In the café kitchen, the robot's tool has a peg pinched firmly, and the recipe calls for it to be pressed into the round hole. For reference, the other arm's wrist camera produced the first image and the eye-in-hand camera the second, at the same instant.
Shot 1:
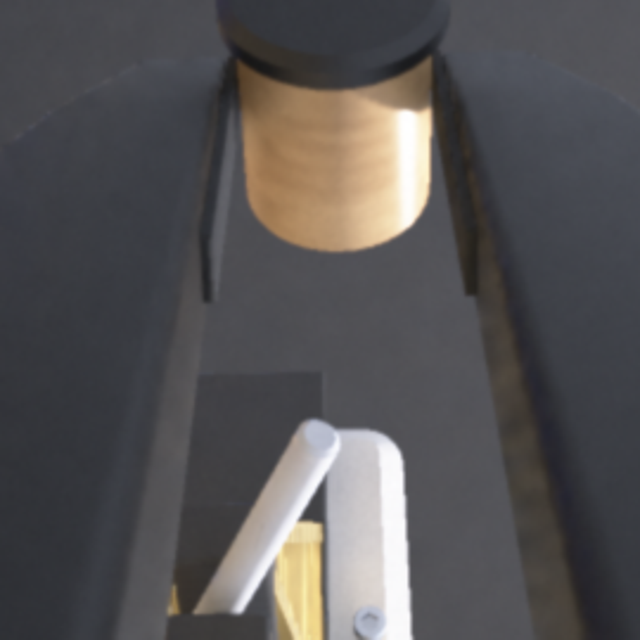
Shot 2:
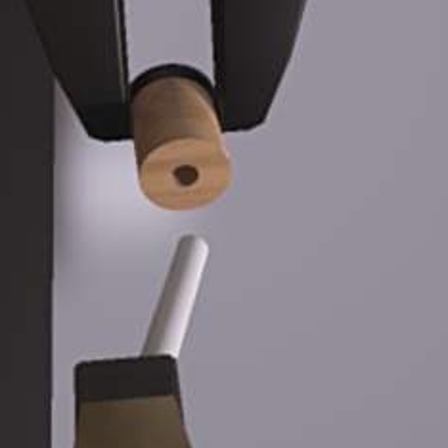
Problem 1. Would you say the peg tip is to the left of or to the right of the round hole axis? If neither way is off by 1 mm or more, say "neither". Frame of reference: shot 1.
Left
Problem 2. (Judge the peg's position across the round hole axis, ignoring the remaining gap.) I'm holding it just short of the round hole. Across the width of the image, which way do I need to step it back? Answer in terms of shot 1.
To the right.
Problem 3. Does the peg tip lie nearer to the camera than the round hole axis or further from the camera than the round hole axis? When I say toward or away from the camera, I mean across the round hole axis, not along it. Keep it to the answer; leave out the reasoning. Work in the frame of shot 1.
Nearer
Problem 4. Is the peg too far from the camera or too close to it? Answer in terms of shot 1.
Too close to the camera, by 9.8 mm.
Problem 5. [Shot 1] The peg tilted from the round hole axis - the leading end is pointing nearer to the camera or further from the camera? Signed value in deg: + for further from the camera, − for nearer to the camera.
1
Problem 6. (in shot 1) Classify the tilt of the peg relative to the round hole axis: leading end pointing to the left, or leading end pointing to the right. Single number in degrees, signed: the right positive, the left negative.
22
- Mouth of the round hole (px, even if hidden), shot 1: (337,183)
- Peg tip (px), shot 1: (320,435)
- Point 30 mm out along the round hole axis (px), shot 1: (342,380)
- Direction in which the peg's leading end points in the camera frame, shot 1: [0.36, -0.76, -0.54]
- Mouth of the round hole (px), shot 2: (185,176)
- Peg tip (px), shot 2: (193,243)
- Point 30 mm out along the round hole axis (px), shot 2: (213,309)
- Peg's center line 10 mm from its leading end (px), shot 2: (177,295)
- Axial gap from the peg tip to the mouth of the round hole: 26.0 mm
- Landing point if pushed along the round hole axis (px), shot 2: (171,135)
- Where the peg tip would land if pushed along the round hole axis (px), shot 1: (313,260)
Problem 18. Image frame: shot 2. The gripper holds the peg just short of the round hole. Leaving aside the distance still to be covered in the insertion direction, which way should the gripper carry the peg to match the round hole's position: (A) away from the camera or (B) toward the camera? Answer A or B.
A
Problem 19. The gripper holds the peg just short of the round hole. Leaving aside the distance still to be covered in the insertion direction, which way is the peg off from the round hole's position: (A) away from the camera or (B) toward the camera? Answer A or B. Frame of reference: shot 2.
B
